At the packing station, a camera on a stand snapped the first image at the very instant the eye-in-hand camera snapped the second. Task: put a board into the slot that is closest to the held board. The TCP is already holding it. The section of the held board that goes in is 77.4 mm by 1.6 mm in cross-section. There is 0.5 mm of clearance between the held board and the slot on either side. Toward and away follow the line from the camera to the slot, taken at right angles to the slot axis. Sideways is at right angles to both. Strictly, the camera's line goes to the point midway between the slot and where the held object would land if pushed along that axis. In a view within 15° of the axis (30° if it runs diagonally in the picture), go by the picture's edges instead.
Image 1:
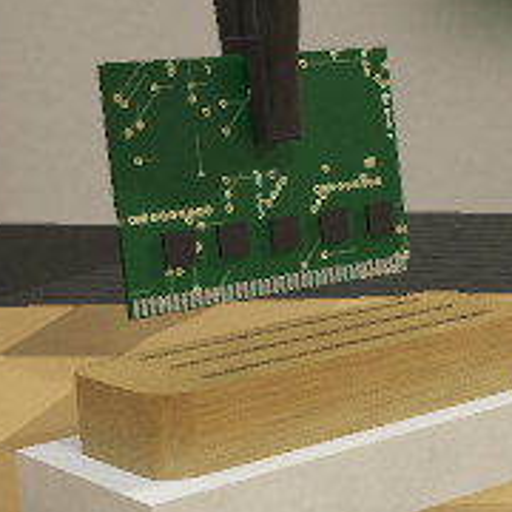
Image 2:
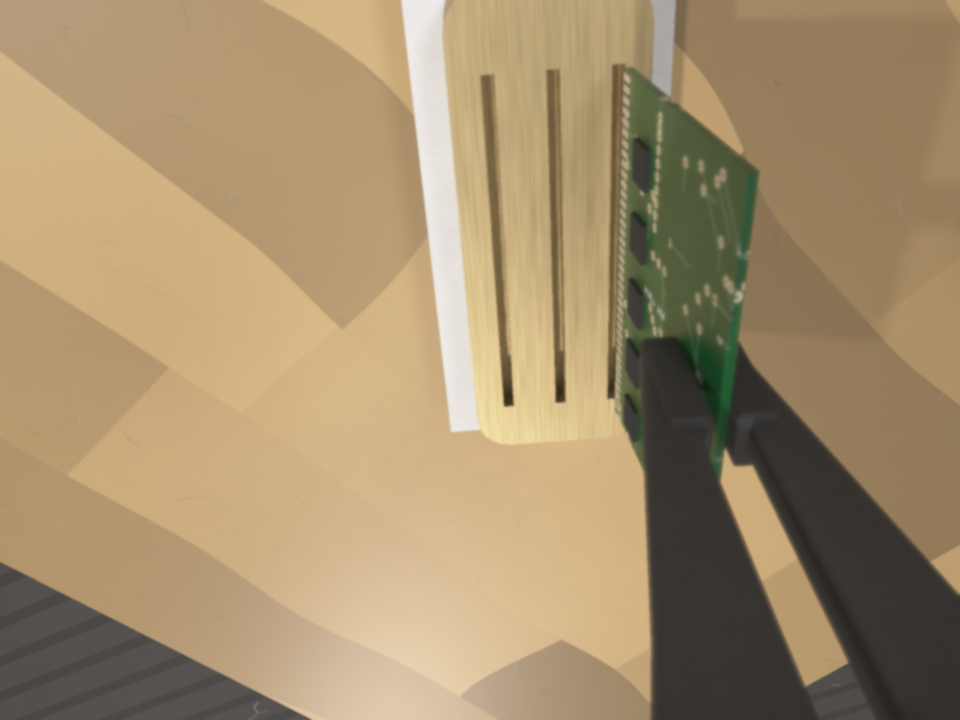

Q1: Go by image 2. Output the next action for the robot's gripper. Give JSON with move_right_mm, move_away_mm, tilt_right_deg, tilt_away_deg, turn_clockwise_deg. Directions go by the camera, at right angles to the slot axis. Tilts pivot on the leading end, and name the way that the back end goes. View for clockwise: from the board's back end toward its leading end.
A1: {"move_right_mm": -0.7, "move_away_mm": 1.8, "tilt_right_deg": -5, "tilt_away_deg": -3, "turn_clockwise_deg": 0}
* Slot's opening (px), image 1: [288, 327]
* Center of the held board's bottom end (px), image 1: [279, 293]
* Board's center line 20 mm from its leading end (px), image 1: [268, 206]
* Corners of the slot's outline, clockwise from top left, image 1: [138, 358], [412, 299], [419, 300], [145, 359]
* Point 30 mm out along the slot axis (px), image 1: [279, 197]
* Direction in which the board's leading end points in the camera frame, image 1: [0.11, 0.99, 0.05]
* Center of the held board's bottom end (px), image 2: [622, 259]
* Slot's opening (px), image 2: [615, 251]
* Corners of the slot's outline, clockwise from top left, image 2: [612, 68], [626, 67], [618, 396], [607, 396]
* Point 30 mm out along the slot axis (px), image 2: [642, 320]
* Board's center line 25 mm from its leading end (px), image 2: [661, 320]
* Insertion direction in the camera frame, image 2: [-0.03, -0.54, 0.84]
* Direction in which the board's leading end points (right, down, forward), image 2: [-0.14, -0.54, 0.83]
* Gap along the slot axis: 8.2 mm
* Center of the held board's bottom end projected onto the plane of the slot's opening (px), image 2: [615, 243]
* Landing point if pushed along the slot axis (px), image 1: [281, 328]
